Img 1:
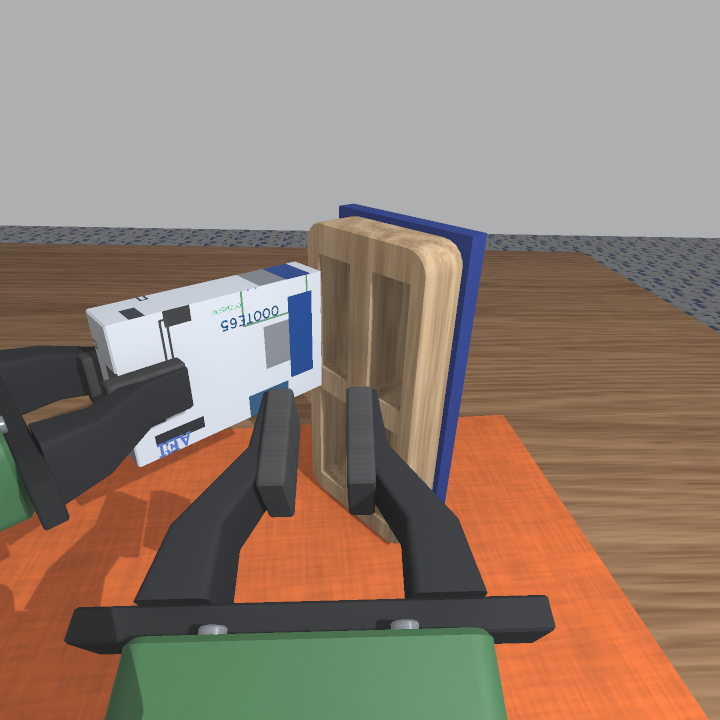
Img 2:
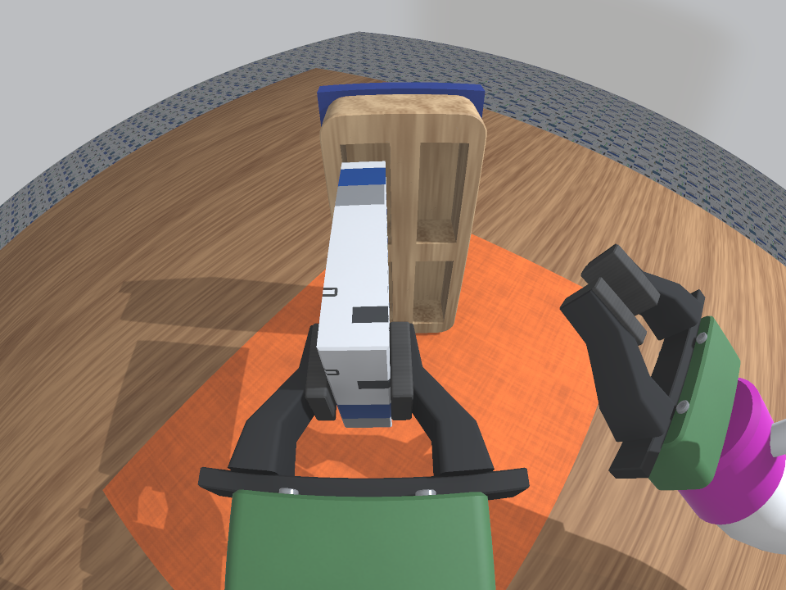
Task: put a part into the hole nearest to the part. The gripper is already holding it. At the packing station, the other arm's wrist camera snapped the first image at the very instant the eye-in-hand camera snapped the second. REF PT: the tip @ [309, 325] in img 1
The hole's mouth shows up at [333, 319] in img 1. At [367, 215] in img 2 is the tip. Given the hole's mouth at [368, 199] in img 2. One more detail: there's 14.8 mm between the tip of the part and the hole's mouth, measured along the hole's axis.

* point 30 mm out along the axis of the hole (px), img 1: [283, 337]
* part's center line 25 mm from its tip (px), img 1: [264, 340]
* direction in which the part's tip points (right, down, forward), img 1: [0.72, -0.31, 0.63]
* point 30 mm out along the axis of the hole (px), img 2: [366, 239]
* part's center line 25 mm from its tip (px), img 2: [365, 252]
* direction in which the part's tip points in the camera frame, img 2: [-0.02, -0.77, 0.64]
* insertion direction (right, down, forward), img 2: [-0.02, -0.77, 0.64]
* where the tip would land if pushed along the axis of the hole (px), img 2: [368, 196]
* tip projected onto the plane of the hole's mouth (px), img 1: [333, 316]
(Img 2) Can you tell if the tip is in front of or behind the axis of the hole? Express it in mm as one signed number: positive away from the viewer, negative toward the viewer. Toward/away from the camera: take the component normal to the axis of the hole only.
-1
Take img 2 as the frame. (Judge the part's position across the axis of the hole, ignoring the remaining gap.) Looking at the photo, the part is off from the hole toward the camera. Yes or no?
Yes
